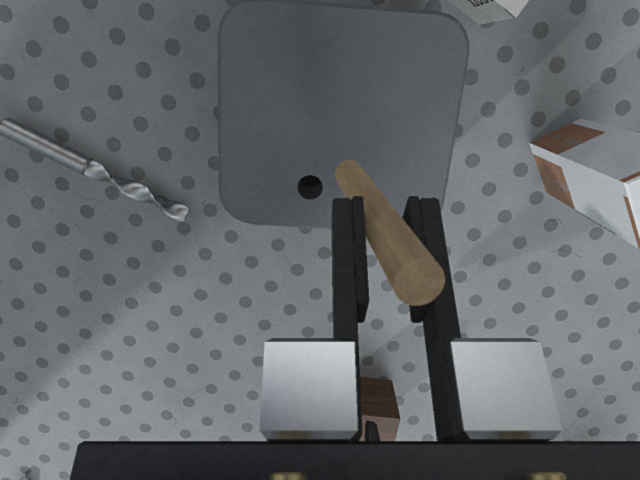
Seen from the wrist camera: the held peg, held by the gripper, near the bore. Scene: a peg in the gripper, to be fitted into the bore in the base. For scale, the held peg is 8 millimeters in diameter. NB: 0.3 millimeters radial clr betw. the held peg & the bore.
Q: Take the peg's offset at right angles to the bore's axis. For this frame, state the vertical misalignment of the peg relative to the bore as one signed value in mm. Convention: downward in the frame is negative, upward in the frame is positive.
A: +9.5 mm
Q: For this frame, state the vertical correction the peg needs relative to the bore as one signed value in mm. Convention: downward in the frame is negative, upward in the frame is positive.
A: -9.5 mm
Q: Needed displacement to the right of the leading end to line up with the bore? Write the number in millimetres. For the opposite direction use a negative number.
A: -11.6
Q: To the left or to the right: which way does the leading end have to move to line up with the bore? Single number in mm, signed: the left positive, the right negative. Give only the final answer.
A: 11.6
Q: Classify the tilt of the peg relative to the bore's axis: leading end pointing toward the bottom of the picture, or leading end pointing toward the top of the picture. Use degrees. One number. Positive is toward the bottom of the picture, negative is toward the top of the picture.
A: 0
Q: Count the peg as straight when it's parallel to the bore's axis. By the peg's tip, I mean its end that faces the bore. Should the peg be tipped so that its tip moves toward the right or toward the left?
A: Its tip should move toward the right.
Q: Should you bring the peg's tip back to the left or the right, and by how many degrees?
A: The right, 6°
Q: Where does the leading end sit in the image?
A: (348, 173)
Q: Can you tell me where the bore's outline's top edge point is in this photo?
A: (310, 175)
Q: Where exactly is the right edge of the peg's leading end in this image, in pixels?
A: (362, 172)
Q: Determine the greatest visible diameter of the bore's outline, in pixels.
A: 25 px
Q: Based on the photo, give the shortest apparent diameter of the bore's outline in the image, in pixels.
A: 25 px
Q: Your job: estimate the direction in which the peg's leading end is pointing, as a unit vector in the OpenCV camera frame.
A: [-0.10, -0.36, 0.93]
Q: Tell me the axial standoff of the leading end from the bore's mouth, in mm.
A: 19.2 mm
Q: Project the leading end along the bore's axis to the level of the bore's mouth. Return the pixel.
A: (345, 159)
